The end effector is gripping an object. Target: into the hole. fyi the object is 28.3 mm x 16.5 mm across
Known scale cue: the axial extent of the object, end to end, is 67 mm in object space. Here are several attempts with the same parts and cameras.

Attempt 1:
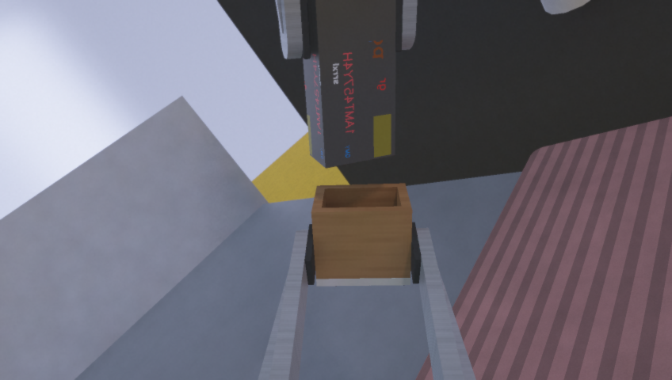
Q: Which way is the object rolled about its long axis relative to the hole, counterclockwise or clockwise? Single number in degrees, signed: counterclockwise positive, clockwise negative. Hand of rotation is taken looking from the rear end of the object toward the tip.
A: +25

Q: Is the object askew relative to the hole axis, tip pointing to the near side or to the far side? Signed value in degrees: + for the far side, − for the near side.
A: 0

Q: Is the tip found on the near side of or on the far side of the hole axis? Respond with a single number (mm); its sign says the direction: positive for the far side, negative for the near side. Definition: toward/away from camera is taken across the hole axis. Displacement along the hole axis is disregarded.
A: +0.1

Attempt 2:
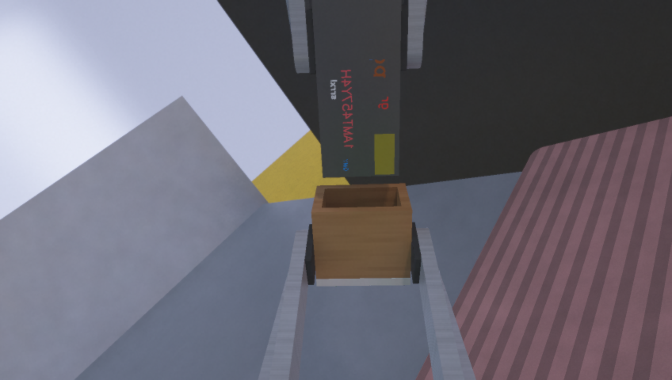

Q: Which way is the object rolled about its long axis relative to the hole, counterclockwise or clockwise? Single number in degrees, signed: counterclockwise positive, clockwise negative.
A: 0

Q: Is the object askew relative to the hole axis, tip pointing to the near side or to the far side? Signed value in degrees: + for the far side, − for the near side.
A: 0

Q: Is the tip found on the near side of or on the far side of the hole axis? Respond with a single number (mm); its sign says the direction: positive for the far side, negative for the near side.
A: 0.0

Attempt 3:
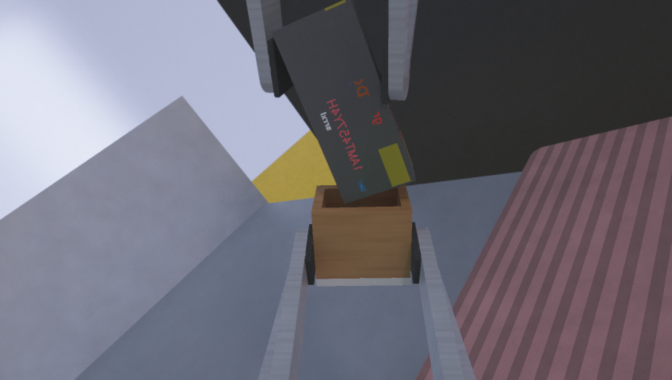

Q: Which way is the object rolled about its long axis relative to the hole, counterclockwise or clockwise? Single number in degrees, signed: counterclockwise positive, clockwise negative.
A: -3

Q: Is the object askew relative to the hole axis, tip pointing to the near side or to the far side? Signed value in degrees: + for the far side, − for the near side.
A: -1

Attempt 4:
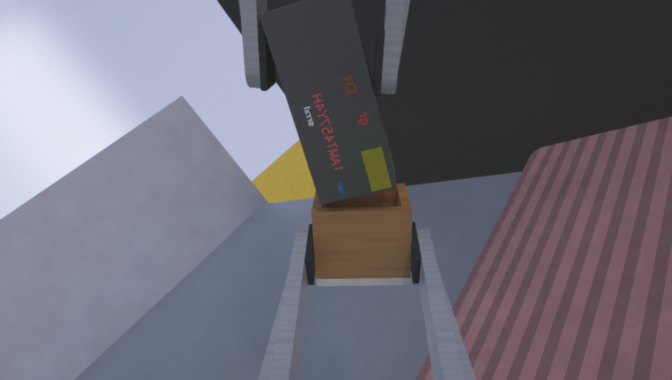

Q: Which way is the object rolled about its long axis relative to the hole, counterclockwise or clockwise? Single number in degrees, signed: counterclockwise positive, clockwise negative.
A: -2

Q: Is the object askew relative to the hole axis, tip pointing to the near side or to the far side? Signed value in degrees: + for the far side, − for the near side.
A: 0

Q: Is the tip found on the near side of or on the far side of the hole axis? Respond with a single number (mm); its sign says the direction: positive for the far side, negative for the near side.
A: -7.7
